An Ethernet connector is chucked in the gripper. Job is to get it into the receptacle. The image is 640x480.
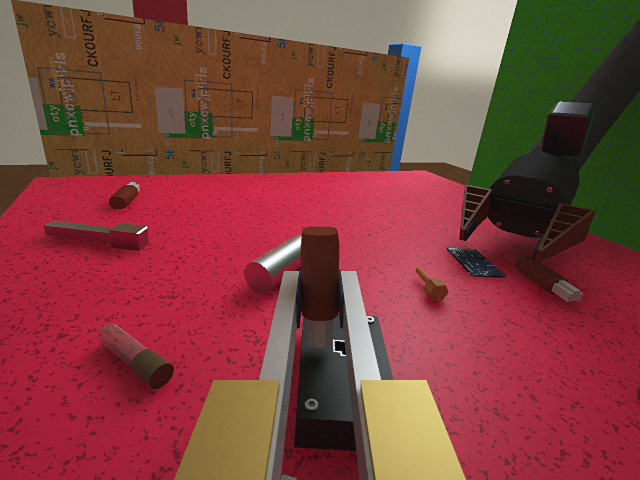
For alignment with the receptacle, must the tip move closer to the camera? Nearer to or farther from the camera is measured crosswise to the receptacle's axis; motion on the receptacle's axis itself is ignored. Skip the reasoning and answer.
No
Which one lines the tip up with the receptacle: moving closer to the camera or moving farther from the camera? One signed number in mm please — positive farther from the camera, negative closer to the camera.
4.9
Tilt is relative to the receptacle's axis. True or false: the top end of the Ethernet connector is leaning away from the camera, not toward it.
True
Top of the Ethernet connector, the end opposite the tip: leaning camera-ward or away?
Away
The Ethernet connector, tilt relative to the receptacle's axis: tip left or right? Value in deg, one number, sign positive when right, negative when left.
6
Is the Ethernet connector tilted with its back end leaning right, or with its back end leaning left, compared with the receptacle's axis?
Left
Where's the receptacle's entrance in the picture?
[347, 346]
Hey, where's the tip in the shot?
[320, 341]
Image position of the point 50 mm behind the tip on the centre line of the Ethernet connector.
[320, 240]
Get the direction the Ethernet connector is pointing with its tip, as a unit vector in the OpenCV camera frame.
[0.00, 0.94, 0.33]
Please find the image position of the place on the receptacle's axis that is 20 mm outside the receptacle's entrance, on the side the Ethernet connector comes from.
[352, 312]
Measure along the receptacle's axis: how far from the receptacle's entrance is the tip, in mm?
4.9 mm
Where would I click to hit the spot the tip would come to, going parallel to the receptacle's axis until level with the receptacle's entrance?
[319, 349]
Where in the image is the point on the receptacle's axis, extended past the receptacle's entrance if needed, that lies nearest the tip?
[348, 338]
